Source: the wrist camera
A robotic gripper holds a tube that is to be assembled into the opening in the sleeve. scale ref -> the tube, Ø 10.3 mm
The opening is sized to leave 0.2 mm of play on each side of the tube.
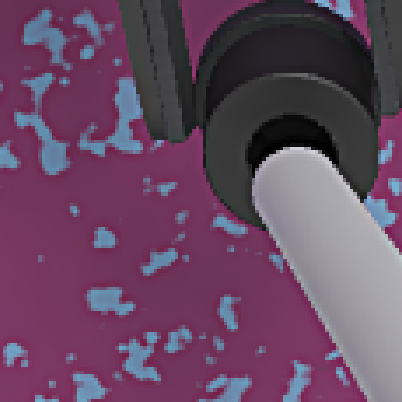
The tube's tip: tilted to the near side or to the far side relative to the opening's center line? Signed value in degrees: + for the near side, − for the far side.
-6
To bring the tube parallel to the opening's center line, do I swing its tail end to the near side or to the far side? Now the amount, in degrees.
far side, 6°
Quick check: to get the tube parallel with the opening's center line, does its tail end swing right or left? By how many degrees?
left, 11°
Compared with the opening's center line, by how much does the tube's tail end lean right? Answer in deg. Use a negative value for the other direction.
11
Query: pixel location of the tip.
[296, 189]
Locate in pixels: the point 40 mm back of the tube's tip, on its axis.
[379, 313]
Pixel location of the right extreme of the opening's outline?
[336, 156]
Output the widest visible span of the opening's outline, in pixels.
88 px
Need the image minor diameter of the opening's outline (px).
80 px
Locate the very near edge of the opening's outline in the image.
[290, 116]
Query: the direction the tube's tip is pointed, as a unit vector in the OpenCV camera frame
[-0.37, -0.38, 0.85]
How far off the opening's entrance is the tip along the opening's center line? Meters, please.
0.009 m
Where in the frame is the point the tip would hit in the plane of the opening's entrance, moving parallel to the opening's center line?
[294, 158]
